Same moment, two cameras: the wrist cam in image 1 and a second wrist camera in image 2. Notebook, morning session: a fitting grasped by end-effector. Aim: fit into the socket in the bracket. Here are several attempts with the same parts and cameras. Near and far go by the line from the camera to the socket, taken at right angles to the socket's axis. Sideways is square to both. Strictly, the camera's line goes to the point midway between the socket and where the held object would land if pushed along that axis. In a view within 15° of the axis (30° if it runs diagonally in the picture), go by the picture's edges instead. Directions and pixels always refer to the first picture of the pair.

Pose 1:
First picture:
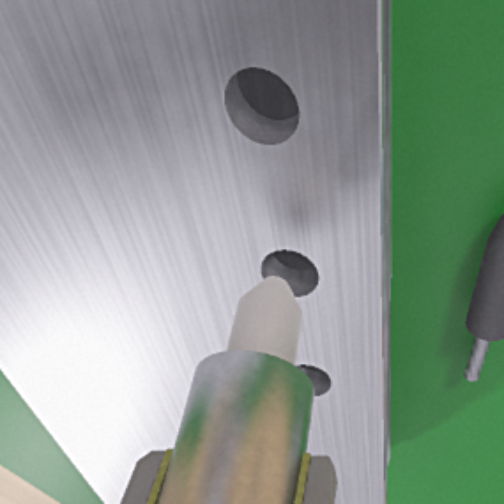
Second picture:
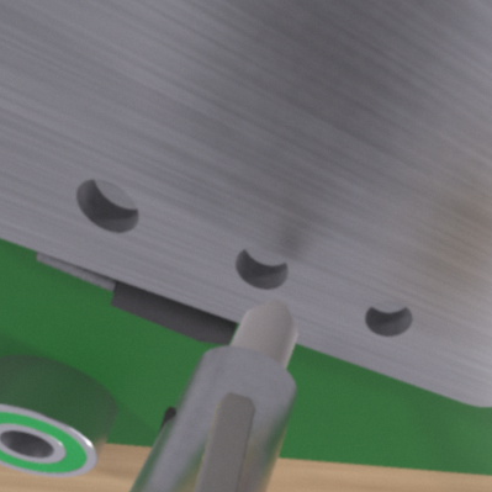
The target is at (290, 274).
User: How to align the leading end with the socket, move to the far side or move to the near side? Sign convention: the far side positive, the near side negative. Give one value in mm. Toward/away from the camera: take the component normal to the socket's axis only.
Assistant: +4
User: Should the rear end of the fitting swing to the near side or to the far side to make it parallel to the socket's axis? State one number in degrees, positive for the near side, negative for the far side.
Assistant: +6
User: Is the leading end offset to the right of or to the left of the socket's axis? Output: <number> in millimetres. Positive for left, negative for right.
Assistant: +2
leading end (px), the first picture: (276, 285)
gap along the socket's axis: 9 mm

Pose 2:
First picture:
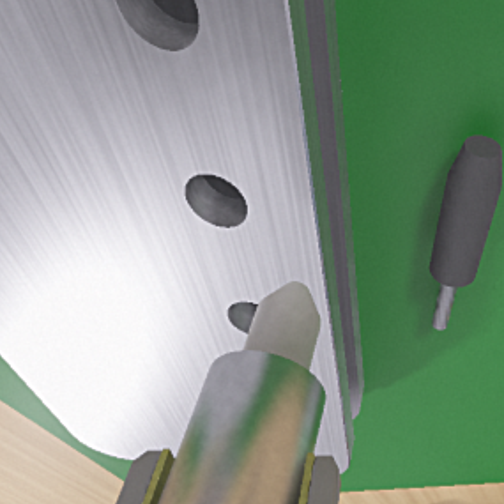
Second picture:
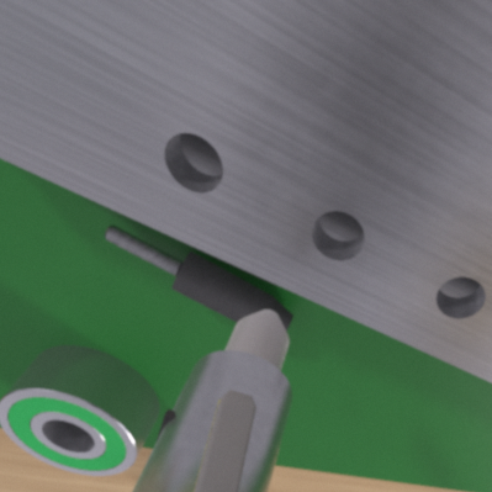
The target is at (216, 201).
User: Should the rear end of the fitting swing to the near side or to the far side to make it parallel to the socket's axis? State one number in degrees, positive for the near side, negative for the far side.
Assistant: 0
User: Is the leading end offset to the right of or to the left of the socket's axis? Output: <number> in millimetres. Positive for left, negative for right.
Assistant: -16
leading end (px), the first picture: (297, 290)
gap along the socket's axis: 12 mm

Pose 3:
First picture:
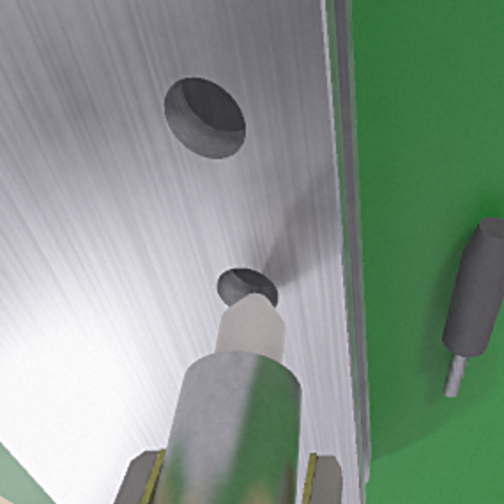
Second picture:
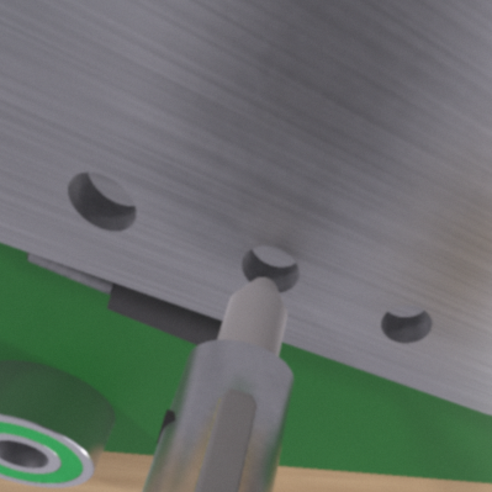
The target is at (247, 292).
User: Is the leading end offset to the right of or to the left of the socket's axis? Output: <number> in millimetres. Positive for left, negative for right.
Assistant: -2
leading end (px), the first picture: (256, 303)
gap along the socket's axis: 2 mm

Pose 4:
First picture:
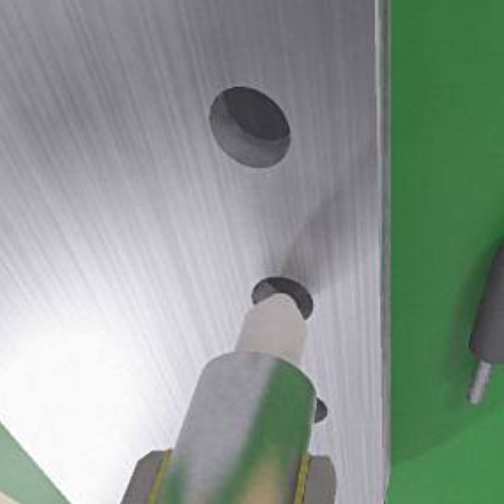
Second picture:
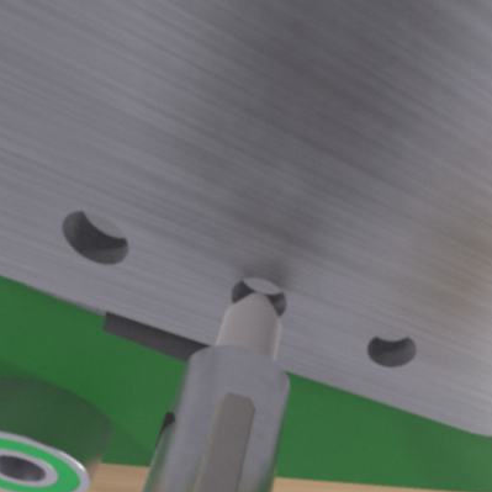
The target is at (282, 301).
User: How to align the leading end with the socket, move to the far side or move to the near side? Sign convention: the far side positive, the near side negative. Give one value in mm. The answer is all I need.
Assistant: 0
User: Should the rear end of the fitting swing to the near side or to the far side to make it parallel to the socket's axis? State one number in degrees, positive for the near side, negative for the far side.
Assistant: 0
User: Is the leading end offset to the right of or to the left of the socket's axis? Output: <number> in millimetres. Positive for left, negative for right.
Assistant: 0
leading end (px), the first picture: (282, 303)
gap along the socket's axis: 0 mm

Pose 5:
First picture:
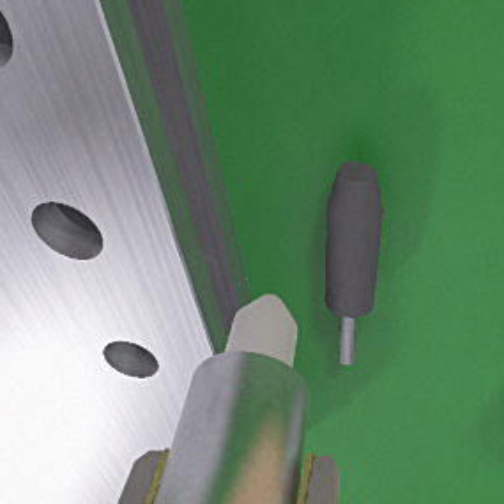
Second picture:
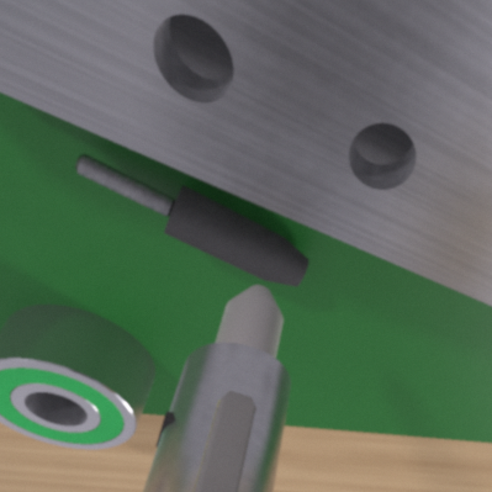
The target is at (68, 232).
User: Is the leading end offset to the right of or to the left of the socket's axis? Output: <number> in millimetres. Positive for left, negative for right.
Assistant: -30
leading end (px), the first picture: (270, 304)
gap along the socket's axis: 4 mm

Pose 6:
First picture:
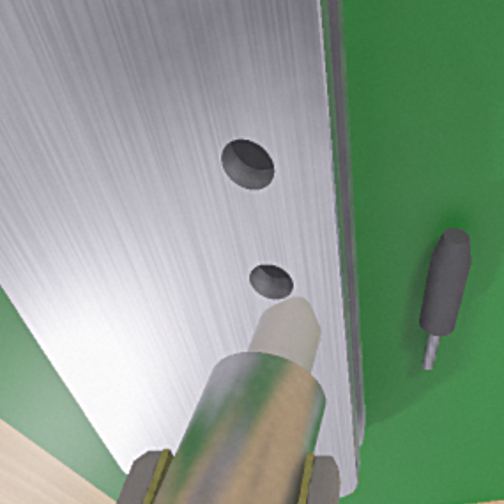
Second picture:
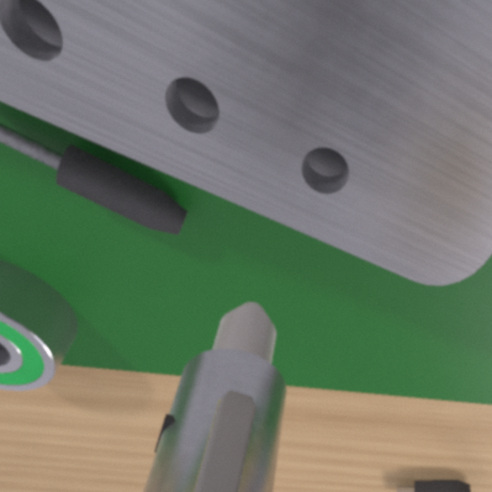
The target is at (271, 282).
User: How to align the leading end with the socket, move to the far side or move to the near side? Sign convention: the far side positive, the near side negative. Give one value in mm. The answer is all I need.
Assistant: +25
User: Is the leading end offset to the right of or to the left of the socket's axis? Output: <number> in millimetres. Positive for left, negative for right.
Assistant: -6
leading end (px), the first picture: (298, 305)
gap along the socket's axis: 32 mm
